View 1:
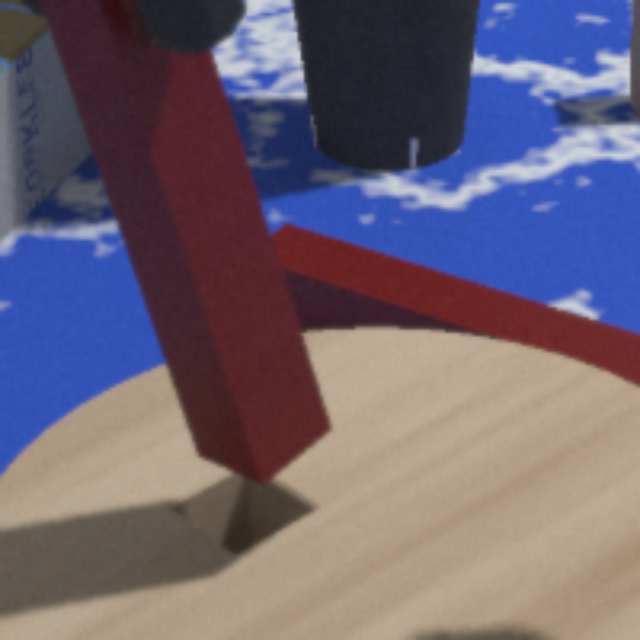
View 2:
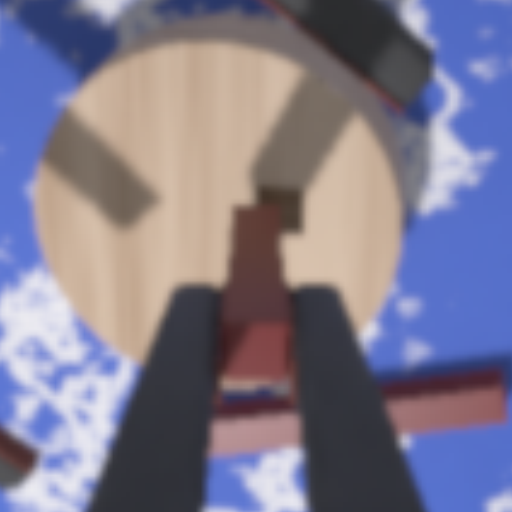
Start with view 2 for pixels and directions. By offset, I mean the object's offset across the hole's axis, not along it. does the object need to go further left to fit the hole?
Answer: no
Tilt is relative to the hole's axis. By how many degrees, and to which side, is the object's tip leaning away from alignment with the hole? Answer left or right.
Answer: 5 degrees, left
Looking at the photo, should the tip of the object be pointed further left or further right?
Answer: It should be pointed further right.
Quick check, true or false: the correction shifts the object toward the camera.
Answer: True
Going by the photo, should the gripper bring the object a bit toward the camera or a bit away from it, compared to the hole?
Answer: A bit toward the camera, 1.2 mm.
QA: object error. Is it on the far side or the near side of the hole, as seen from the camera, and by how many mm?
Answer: Far side, 1.2 mm
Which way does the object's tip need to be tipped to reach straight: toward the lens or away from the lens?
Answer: Toward the lens, by 12°.
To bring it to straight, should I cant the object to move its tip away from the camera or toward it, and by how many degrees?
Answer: Tip toward the camera, 12°
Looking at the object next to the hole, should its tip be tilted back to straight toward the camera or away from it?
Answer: Its tip should be tilted back toward the camera.
